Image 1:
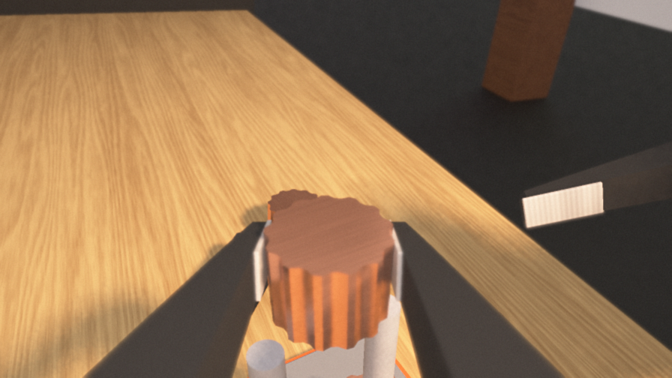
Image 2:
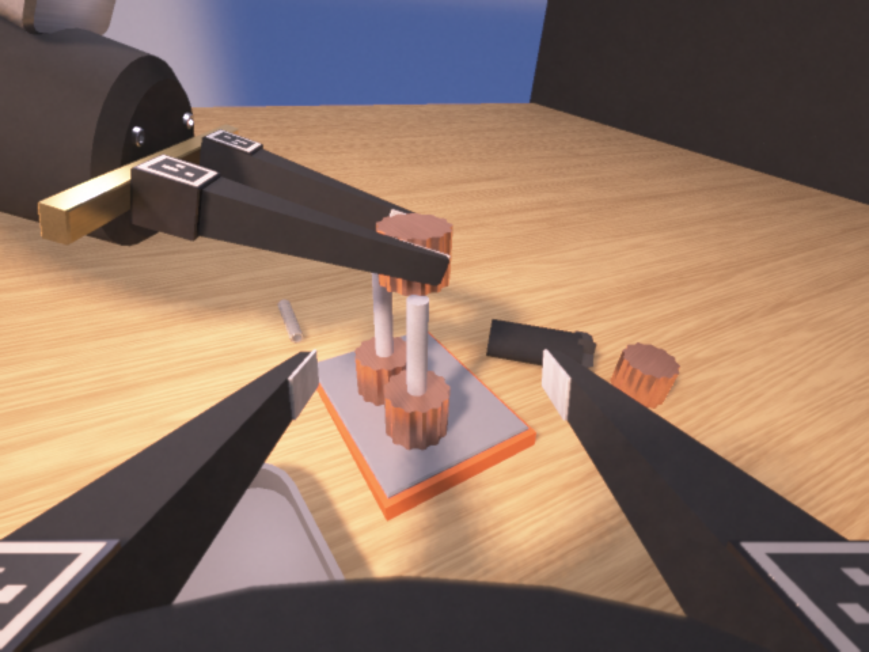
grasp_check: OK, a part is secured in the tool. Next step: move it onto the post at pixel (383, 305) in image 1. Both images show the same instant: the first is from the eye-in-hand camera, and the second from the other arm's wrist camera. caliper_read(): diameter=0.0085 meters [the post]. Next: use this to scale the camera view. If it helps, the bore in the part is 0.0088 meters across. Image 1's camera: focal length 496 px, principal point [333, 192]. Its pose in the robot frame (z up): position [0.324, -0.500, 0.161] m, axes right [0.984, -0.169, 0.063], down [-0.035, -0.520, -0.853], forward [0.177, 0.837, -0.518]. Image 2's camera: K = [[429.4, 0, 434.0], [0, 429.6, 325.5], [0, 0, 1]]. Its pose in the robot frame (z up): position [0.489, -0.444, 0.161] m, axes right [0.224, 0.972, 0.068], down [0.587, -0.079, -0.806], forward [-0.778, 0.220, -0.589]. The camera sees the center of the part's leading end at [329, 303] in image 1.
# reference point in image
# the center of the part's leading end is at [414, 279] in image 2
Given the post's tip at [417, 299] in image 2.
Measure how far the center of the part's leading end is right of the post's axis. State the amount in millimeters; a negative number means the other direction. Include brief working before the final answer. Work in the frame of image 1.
Leading end at [329, 303], post at [383, 305]
Gap along the axis ≈ 1.9 mm
Pushed straight on, it lands at [329, 308]
Its miss has a component of 53.7 px left
Scale that way ≈ 4.06 px/mm
Offset = 53.7 / 4.06 = 13.2 mm
Answer: -13.2
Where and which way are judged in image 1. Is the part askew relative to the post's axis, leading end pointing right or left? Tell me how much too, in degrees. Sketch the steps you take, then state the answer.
Leading end at [329, 303]
20 mm back along its center line: [329, 238]
If it were straight, that would be at [329, 238]
The difference has a component of 0.0 px left
At about 4.51 px/mm, that's 0.0 / 4.51 = 0.0 mm
Its rear end leans asin(0.0 / 20) = 0° that way
Answer: 0°
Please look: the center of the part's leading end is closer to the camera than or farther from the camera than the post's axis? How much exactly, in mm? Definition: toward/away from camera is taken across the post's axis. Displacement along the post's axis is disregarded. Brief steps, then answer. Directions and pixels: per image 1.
Image 1: leading end at [329, 303], post at [383, 305]
Image 2: leading end at [414, 279], post at [417, 299]
Let g be the gap along the axis, d the offset away from image 1's camera, and s the offset to the right in image 1
s ≈ -13.2 mm
In image 1 it looks -0.8 mm out along the axis: 0.7 g + 0.71 d + 0.05 s = -0.8
In image 2 it looks -1.5 mm across the axis (right is positive): 1.0 d - 0.03 s = -1.5
Solving: g = 1.7 mm, d = -1.9 mm
Answer: Closer, 1.9 mm
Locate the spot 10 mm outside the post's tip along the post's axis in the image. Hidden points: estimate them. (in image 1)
[385, 275]
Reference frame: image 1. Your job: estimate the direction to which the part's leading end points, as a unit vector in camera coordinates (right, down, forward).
[0.00, 0.84, 0.55]
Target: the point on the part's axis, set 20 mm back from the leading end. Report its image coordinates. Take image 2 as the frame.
[414, 230]
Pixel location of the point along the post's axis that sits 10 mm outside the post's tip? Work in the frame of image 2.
[418, 275]
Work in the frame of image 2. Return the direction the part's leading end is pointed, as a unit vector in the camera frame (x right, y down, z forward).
[-0.03, 0.84, 0.54]
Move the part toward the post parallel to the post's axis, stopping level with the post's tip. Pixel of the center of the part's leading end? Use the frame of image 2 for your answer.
[414, 283]
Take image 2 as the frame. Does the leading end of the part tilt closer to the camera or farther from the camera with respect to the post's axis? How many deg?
0°
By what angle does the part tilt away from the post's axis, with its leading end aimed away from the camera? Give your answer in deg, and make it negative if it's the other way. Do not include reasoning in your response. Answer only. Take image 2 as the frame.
0
